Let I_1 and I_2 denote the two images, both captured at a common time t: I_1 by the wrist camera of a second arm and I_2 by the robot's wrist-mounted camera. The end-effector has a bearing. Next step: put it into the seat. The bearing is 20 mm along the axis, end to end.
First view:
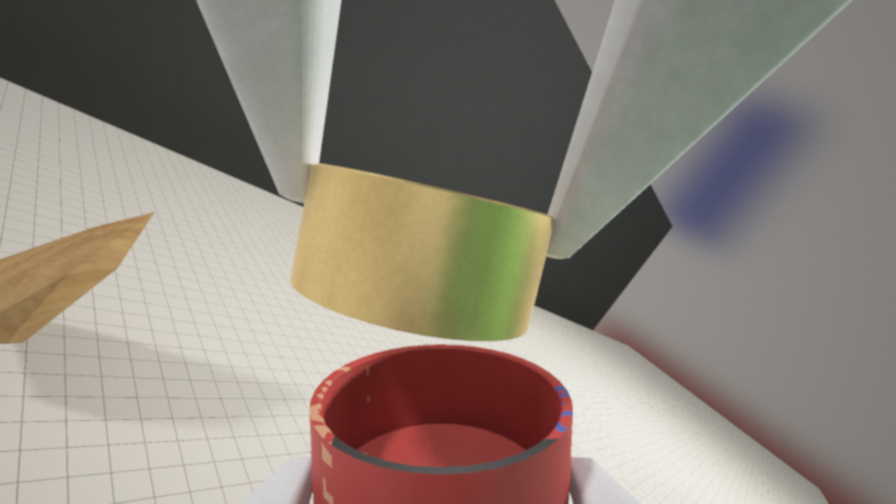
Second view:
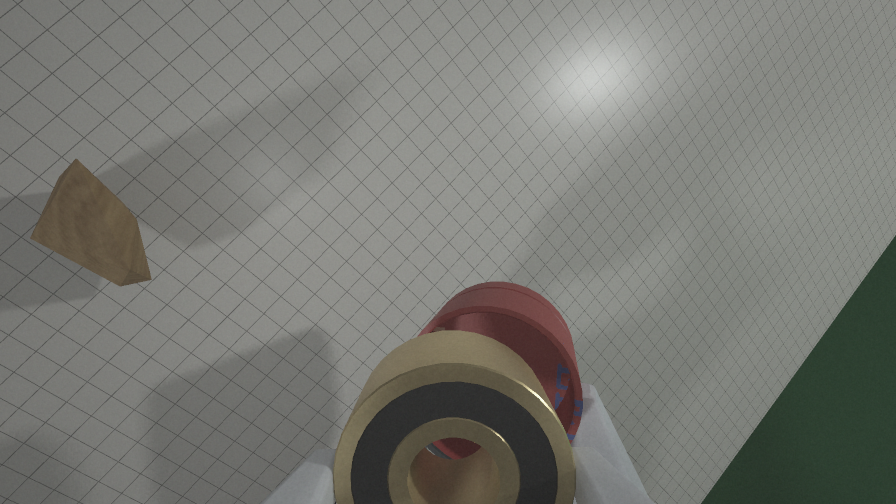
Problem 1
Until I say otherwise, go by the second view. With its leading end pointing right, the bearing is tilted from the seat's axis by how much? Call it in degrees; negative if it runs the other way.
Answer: -11

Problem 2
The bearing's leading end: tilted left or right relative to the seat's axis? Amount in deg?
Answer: Left, 11°

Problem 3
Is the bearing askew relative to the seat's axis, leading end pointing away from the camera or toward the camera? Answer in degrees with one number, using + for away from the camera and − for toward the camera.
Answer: 6

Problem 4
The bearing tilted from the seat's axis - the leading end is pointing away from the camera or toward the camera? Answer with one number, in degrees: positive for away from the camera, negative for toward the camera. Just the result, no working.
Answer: 6
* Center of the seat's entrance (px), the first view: (441, 389)
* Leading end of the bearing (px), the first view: (412, 296)
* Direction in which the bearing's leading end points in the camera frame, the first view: [-0.22, 0.97, 0.09]
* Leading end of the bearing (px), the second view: (452, 424)
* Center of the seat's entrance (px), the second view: (487, 394)
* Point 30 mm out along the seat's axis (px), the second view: (467, 465)
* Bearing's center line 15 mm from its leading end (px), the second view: (453, 465)
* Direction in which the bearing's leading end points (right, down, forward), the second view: [0.02, -0.09, 1.00]
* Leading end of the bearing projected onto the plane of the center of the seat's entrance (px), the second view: (466, 389)
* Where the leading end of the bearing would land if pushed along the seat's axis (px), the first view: (412, 387)
